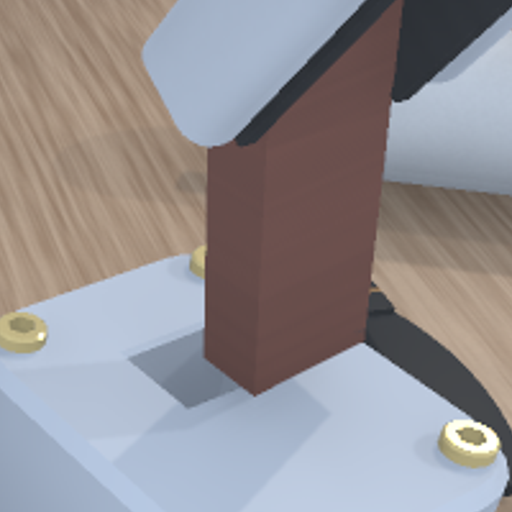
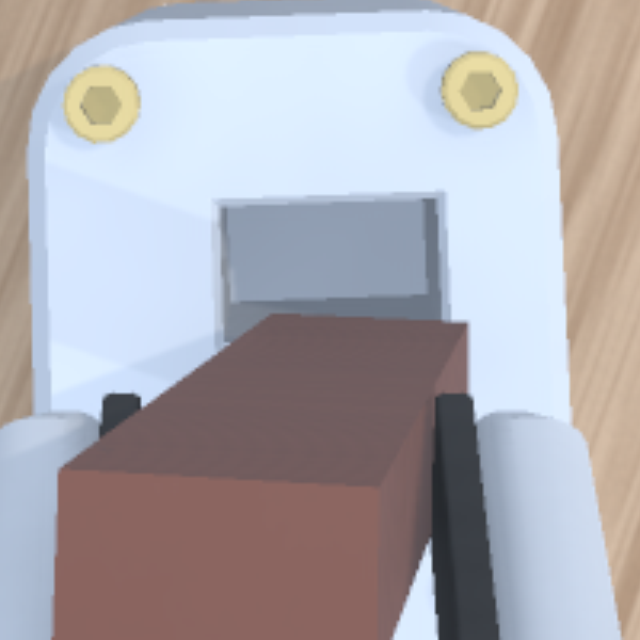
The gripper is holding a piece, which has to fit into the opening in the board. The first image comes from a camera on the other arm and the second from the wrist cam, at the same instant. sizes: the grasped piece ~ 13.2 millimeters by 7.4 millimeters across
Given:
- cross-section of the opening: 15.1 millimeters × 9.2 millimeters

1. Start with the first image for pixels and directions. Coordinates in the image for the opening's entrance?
[215, 355]
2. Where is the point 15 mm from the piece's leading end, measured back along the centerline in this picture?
[292, 217]
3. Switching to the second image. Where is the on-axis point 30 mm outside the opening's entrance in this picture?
[342, 364]
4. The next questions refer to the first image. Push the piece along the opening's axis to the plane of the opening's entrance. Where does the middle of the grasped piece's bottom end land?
[274, 381]
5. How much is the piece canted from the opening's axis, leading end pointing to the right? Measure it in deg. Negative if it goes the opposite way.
9
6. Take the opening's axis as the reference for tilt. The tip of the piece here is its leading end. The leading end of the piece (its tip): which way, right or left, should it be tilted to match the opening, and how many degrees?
Left, 9°
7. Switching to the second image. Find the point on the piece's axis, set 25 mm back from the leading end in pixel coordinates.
[314, 444]
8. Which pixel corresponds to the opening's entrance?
[330, 271]
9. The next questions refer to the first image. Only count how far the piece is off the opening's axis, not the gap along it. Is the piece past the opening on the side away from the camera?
No
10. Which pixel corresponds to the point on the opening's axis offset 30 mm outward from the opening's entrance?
[279, 75]
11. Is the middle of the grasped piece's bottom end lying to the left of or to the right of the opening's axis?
right
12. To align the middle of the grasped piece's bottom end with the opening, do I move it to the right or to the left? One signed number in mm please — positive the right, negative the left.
-6.2
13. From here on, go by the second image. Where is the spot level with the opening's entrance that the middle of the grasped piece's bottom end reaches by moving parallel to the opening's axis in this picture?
[366, 361]
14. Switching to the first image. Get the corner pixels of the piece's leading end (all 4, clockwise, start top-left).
[203, 357], [310, 305], [364, 341], [254, 396]
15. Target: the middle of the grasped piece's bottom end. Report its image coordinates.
[283, 349]
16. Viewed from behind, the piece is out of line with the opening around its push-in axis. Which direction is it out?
Clockwise
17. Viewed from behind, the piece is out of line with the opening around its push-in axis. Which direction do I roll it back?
Counterclockwise
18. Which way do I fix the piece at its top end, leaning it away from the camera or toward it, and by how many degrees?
Away from the camera, 4°
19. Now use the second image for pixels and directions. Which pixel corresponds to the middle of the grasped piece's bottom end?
[368, 374]
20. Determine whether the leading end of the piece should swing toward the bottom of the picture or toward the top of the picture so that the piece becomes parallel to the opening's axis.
up
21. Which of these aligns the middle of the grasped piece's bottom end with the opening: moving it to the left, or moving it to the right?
left
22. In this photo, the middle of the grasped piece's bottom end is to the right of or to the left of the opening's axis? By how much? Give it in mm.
2.4 mm right
